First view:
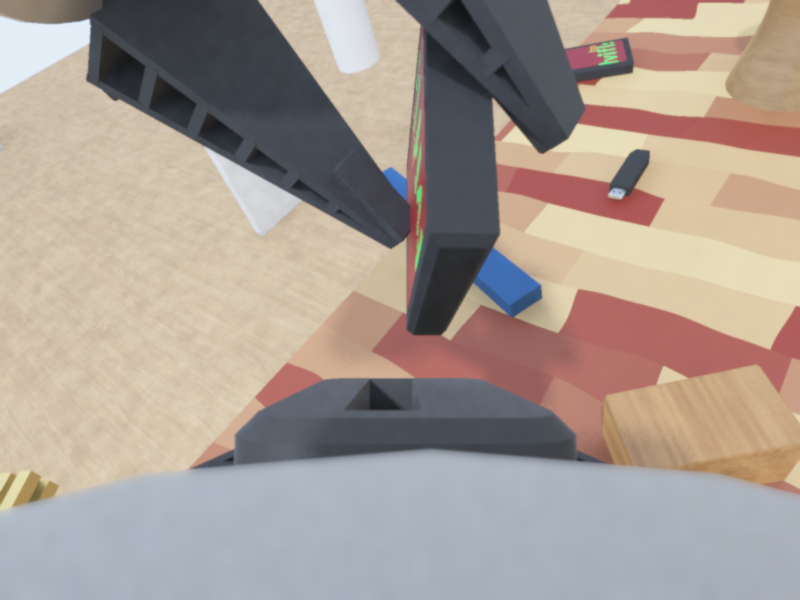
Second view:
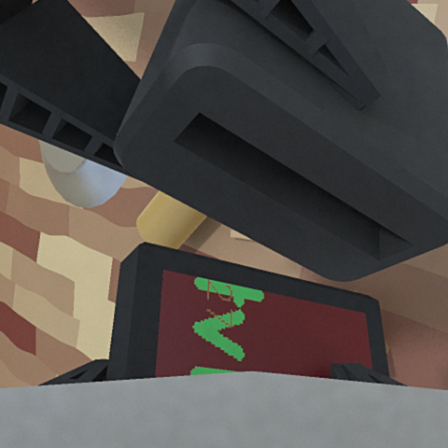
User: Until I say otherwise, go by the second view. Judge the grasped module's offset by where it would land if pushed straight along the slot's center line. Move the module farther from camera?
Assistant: No
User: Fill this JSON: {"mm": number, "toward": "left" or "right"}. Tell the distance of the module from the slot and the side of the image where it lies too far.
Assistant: {"mm": 5.9, "toward": "left"}
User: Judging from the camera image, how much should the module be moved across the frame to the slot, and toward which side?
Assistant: 5.9 mm toward the right
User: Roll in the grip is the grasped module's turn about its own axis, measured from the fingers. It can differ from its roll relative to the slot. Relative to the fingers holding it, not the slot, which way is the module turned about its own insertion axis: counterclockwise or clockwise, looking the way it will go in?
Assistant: Clockwise
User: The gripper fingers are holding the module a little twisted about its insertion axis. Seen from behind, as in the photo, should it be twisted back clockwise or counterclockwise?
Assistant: Counterclockwise
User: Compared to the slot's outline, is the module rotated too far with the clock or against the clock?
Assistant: against
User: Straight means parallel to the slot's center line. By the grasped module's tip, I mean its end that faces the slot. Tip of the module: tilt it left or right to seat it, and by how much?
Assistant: Right by 10°
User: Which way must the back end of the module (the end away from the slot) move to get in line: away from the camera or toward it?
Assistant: Toward it
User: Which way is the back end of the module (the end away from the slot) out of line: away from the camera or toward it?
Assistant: Away from the camera
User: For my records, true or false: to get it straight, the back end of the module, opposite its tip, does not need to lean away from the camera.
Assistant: True
